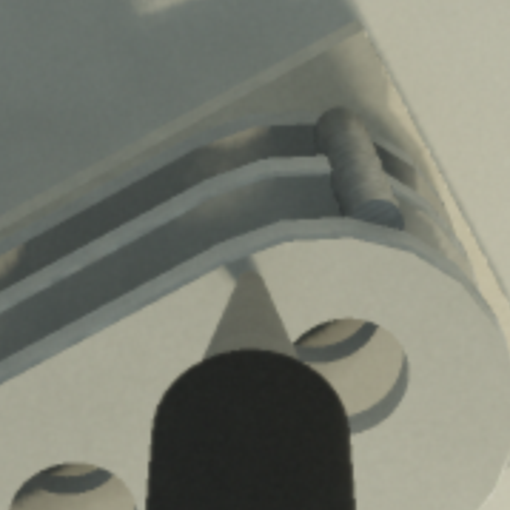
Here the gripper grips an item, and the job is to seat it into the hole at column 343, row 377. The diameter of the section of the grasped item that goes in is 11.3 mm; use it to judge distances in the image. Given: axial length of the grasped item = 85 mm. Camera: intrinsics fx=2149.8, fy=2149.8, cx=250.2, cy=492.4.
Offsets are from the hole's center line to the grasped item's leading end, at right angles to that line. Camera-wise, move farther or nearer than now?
Farther
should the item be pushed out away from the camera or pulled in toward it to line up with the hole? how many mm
pushed out away from the camera, 12 mm
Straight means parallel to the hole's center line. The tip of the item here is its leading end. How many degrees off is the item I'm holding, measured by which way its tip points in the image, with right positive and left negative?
6°
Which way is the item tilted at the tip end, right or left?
Right
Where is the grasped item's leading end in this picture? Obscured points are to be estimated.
(250, 282)
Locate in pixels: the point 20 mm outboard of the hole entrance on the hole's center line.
(378, 492)
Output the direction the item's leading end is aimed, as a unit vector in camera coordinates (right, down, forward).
[0.00, -0.52, 0.86]
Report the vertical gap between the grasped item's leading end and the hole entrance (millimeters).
0
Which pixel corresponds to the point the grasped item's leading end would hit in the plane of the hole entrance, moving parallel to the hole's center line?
(250, 281)
